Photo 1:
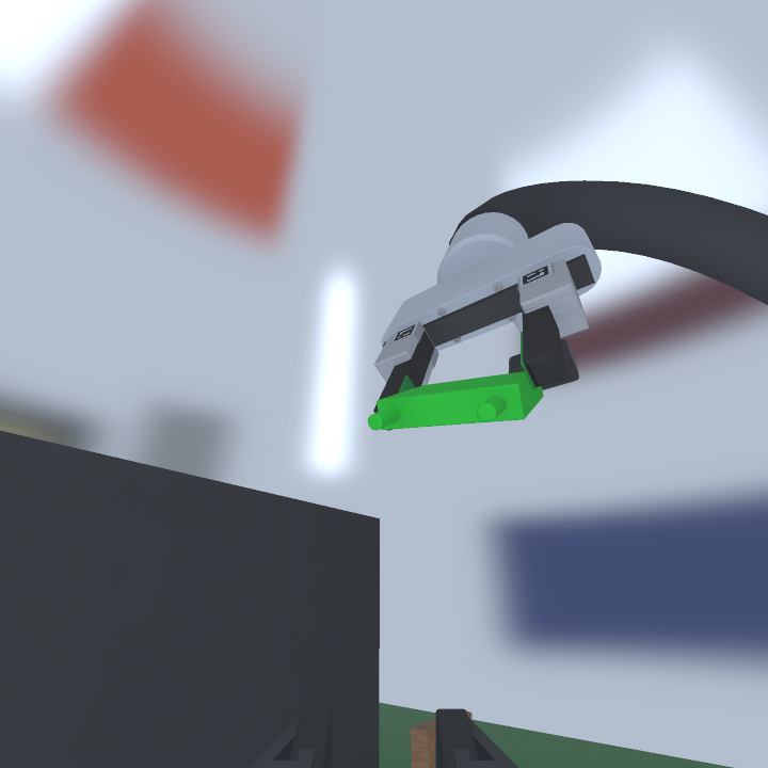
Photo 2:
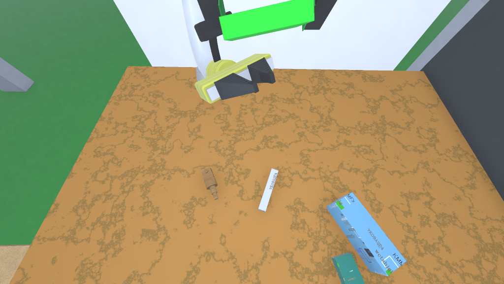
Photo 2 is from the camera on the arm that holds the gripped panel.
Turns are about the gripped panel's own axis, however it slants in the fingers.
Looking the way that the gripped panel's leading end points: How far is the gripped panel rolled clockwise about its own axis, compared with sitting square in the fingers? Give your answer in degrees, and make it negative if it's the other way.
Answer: -10

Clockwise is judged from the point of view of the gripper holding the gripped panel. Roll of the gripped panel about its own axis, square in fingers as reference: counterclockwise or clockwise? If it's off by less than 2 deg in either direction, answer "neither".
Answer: counterclockwise
